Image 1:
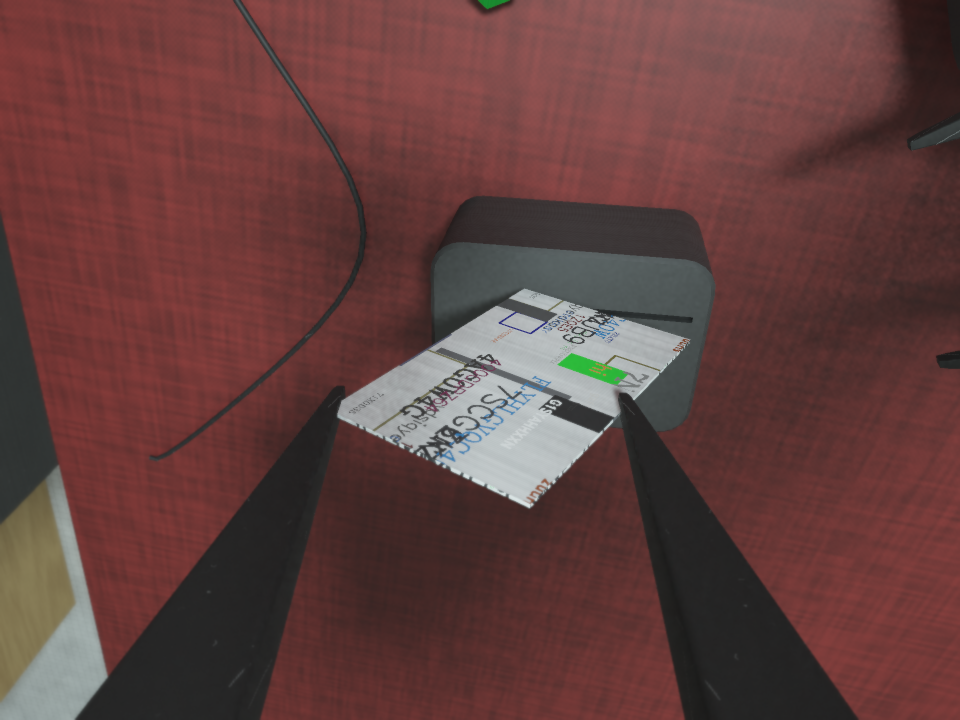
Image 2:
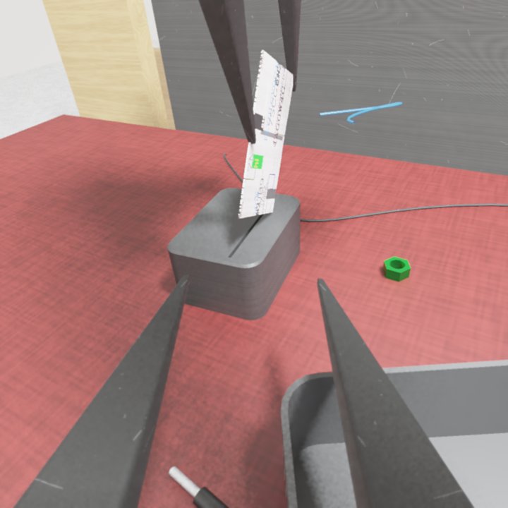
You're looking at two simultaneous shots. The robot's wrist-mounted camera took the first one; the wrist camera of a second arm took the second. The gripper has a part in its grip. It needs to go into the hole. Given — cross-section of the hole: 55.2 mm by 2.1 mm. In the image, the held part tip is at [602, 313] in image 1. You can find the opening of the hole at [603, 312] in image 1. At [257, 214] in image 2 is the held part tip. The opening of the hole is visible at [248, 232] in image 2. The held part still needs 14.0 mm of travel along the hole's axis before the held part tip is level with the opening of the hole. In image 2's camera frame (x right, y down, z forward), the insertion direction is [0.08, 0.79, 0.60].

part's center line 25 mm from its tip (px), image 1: [561, 345]
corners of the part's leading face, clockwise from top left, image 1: [528, 289], [686, 337], [685, 340], [528, 292]
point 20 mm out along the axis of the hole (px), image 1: [602, 344]
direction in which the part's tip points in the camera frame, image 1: [0.57, -0.39, 0.73]
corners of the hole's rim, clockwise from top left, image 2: [262, 211], [265, 212], [231, 257], [228, 256]
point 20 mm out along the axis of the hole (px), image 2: [245, 205]
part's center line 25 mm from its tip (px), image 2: [263, 173]
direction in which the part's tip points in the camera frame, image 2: [-0.15, 0.96, 0.24]
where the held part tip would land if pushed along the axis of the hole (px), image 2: [258, 233]
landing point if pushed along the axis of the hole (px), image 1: [603, 292]
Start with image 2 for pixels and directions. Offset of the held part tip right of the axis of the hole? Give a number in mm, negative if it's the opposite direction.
7
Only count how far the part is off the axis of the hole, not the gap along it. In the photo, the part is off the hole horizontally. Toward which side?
The right side
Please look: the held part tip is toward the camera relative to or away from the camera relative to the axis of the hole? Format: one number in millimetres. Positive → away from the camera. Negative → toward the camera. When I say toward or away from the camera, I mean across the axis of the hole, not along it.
-2
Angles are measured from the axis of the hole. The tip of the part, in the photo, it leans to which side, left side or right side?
left
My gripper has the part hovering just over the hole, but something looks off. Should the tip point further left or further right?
Further right.
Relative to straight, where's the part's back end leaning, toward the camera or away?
It's leaning away from the camera.
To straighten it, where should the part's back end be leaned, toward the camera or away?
It should be leaned toward the camera.
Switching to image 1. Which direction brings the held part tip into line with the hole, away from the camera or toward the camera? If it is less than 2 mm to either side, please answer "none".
away
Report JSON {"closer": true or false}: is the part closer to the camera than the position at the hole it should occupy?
{"closer": true}
